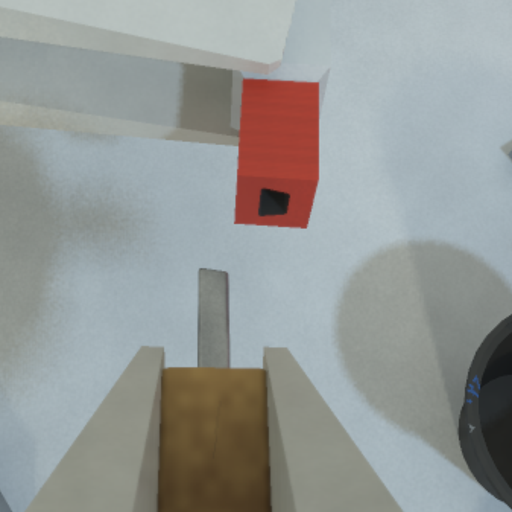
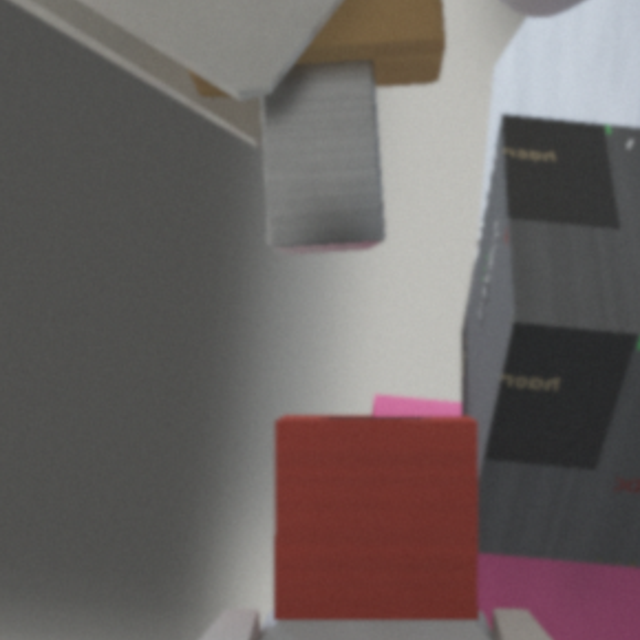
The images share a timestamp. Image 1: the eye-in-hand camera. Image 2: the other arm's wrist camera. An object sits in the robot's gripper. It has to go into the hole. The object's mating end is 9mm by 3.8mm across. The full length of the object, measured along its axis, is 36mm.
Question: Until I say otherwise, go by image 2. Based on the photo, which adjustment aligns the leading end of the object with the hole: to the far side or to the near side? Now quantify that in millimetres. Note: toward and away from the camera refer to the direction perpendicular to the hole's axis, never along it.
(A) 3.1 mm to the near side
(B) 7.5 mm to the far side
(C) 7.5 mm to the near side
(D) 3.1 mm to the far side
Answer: B

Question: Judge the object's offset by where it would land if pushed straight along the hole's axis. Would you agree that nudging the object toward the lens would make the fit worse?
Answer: Yes

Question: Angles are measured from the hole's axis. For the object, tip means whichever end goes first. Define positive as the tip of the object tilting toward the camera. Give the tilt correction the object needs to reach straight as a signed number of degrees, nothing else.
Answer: -4.0

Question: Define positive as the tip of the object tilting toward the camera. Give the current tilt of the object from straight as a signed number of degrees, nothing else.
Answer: 4.0

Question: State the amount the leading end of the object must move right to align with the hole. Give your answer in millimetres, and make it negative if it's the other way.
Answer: 3.9

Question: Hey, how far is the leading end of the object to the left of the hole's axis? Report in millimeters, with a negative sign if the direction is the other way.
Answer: 3.9

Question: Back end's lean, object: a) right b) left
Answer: b

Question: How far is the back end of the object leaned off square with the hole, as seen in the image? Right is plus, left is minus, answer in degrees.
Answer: -3.8°
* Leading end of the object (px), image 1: (213, 282)
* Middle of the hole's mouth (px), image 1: (273, 203)
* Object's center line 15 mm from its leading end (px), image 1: (214, 401)
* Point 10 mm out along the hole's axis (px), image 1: (271, 271)
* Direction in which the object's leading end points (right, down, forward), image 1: [0.02, -0.82, 0.58]
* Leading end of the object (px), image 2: (327, 248)
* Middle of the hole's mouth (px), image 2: (376, 418)
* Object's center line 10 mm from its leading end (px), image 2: (320, 122)
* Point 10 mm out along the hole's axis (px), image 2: (376, 296)
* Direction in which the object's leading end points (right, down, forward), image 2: [0.07, 0.99, -0.15]
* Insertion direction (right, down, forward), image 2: [0.00, 1.00, -0.08]
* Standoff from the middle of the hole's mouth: 13.3 mm
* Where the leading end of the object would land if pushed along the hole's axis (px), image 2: (327, 422)
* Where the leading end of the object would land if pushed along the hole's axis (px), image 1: (220, 188)

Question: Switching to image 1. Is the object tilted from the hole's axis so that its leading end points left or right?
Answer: Left

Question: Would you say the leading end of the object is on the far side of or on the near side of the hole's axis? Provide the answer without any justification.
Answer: Near side

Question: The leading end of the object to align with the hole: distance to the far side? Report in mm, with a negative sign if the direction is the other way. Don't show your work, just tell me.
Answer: 3.9
